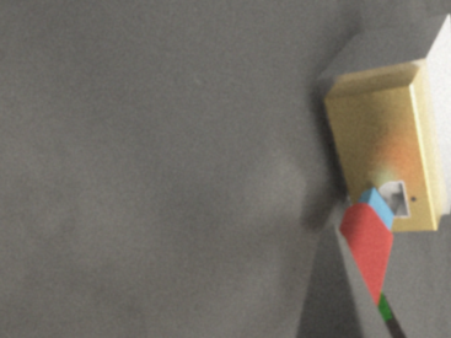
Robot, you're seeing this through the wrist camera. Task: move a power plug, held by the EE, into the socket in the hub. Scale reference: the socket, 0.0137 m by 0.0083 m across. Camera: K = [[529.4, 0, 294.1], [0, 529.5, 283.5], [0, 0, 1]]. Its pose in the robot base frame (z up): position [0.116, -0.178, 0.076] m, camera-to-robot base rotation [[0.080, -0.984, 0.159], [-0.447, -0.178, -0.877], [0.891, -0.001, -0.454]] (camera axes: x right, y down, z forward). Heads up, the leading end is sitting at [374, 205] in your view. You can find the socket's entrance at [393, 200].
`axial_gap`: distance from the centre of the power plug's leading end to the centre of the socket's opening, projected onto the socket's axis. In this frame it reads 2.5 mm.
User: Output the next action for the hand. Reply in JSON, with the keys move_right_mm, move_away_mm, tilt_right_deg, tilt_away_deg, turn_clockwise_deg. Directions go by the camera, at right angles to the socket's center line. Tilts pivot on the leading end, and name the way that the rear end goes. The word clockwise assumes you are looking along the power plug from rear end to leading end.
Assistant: {"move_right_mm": 5.5, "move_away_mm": -3.3, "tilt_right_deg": -5, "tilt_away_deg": 0, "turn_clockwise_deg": 20}

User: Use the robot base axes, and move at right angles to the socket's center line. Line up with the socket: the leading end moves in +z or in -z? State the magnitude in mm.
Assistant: 6.4 mm +z

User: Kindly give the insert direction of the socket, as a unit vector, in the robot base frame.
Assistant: [0.77, -0.64, 0.00]

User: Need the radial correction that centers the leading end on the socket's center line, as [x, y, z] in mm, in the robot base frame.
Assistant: [0.0, 0.0, 6.4]

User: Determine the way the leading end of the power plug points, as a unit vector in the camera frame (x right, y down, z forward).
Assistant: [0.27, -0.68, 0.69]

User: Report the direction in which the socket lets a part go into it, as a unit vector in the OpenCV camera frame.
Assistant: [0.35, -0.64, 0.69]

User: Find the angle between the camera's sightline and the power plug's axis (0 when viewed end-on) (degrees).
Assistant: 36.1

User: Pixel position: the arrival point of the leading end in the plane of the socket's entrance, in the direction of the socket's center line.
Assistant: [376, 201]
